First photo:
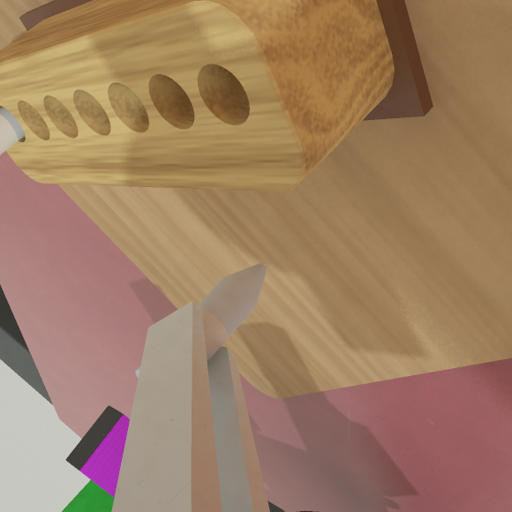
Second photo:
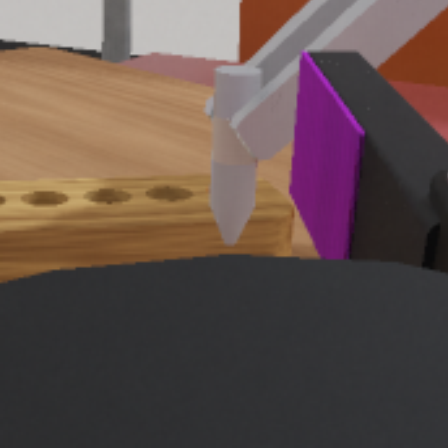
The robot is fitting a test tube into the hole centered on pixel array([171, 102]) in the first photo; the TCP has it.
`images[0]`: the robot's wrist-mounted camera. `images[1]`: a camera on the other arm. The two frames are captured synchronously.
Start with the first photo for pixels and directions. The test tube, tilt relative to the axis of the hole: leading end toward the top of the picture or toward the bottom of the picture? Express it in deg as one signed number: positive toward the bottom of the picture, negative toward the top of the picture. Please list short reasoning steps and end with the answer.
Leading end at x=262, y=267
20 mm back along its center line: x=206, y=328
If it were straight, that would be at x=205, y=328
The difference has a component of 1.1 px toward the bottom of the picture
At about 4.67 px/mm, that's 1.1 / 4.67 = 0.2 mm
Its back end leans asin(0.2 / 20) = 1° that way, so its leading end points toward the top of the picture
Final answer: -1

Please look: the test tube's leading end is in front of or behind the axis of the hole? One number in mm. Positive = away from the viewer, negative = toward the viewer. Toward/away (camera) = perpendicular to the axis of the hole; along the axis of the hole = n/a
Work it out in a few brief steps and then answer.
The first photo: leading end at x=262, y=267, hole at x=171, y=102
The second photo: leading end at x=230, y=243, hole at x=169, y=193
Let g be the gap along the axis, d the offset away from the first photo's camera, and s the offset downward in the first photo
s ≈ 37.4 mm
In the first photo it looks 5.7 mm out along the axis: 0.84 g + 0.53 d - 0.09 s = 5.7
In the second photo it looks -10.1 mm out along the axis: 0.95 g - 0.19 d - 0.23 s = -10.1
Solving: g = 1.4 mm, d = 14.9 mm
Final answer: 14.9
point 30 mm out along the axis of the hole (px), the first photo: x=61, y=195
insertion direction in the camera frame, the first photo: [0.64, -0.68, 0.35]
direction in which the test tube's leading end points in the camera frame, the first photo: [0.63, -0.69, 0.35]
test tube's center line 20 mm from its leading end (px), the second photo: x=234, y=151
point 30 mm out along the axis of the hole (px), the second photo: x=172, y=73
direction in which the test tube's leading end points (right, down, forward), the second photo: [-0.01, 0.97, 0.23]
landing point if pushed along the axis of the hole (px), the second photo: x=229, y=249
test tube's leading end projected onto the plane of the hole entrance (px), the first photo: x=266, y=263

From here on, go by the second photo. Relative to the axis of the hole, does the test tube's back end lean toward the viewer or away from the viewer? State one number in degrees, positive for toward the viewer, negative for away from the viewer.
1
